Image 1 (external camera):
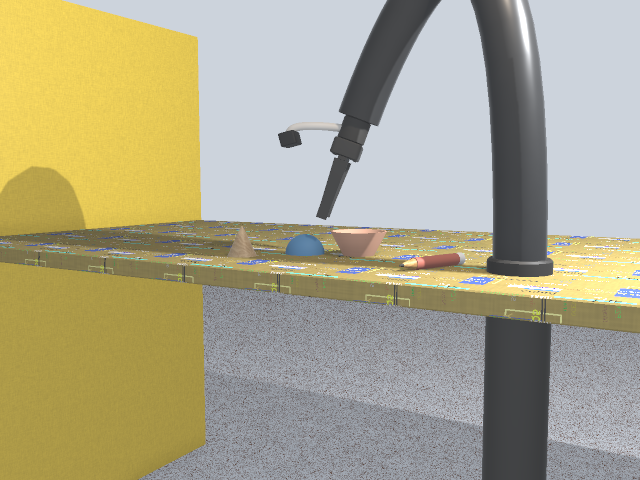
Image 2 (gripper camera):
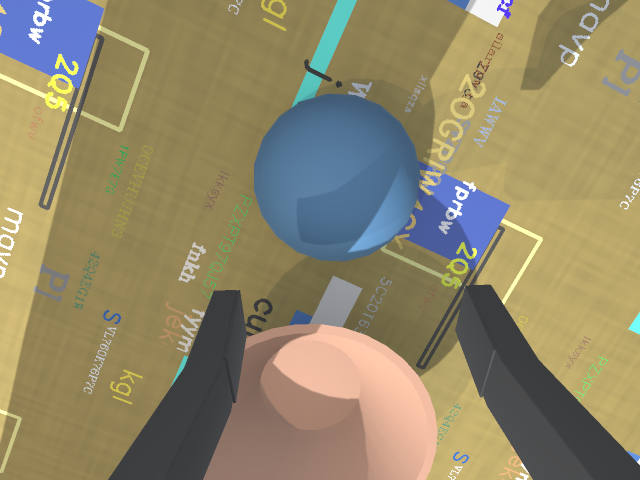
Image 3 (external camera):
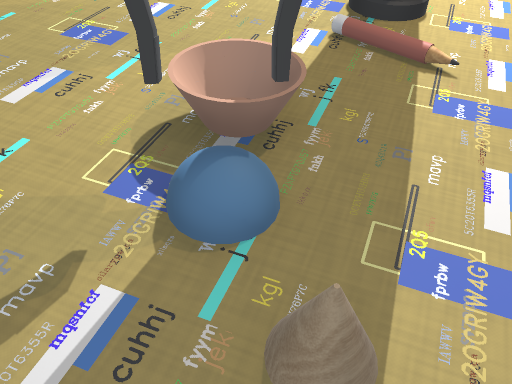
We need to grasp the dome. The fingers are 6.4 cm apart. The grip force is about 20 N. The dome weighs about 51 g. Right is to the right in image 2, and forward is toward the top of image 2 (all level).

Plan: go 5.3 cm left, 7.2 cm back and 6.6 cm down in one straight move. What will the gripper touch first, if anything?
The bowl
